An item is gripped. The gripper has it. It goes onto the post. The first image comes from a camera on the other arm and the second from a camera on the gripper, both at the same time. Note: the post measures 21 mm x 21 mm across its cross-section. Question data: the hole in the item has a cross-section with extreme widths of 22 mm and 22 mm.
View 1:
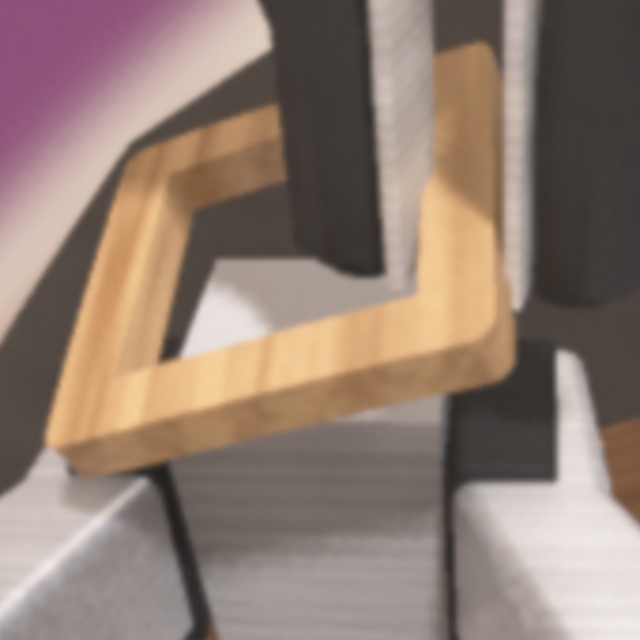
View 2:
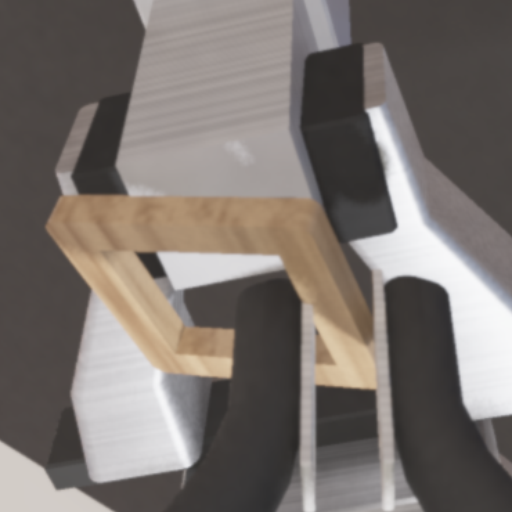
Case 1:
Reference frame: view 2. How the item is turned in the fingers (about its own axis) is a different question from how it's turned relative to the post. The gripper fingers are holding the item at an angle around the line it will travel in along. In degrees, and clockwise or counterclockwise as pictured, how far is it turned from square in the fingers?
16 degrees, counterclockwise

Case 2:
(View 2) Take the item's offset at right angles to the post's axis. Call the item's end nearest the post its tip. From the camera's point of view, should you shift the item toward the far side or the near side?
The near side

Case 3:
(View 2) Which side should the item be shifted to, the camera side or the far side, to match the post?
The camera side, 2.8 mm.

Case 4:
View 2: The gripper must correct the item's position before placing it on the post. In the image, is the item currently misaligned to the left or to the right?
To the right

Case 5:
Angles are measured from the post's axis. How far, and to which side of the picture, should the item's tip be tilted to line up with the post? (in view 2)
13° to the left

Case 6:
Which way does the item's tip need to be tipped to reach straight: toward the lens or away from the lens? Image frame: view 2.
Away from the lens, by 15°.

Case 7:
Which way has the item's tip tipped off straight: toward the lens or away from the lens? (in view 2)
Toward the lens, by 15°.

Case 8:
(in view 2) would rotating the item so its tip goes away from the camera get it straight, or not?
yes
